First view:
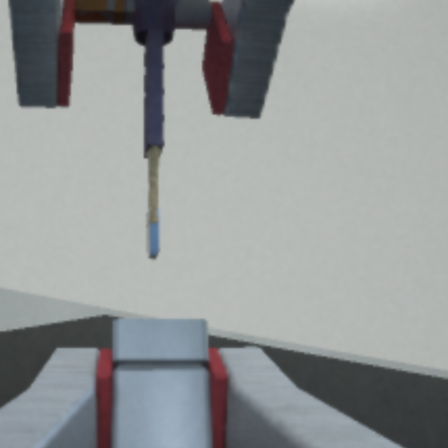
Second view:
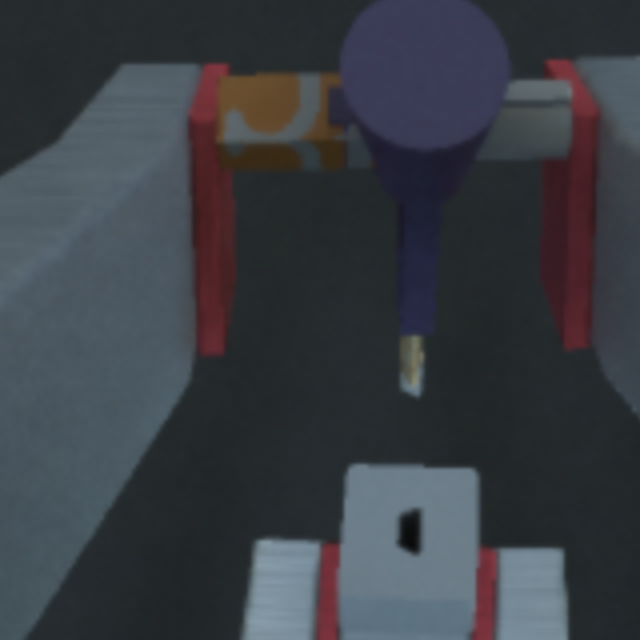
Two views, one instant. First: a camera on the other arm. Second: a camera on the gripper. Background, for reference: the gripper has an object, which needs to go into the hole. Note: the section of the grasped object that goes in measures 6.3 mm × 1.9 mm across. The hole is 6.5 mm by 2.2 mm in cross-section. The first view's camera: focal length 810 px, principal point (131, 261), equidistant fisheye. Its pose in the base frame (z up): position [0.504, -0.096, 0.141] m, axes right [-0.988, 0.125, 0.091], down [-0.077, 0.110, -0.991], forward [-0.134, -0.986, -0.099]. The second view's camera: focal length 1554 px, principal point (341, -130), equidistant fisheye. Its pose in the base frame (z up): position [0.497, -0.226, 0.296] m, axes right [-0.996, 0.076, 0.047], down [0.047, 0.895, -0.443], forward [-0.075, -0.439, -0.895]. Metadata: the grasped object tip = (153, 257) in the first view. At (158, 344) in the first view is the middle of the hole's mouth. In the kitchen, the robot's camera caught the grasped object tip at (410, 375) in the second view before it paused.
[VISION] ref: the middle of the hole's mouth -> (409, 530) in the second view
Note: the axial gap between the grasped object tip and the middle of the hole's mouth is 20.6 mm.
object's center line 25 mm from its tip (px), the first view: (153, 132)
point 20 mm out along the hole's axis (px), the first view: (156, 244)
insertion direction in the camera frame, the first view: [0.00, 0.87, -0.50]
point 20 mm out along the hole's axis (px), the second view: (414, 417)
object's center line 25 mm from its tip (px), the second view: (415, 272)
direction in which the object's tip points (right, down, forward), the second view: [0.02, 0.67, 0.74]
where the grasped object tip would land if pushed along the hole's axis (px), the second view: (406, 493)
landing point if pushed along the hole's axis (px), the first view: (154, 356)

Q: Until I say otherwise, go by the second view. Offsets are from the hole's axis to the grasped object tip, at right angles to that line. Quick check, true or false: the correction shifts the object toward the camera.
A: True

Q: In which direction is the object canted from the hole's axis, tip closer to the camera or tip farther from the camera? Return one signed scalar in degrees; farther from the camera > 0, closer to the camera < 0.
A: 20

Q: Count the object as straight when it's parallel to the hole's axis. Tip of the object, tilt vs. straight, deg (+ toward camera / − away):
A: -20°

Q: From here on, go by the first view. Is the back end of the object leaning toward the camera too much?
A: Yes

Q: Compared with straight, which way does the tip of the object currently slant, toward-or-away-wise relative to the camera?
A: Away from the camera
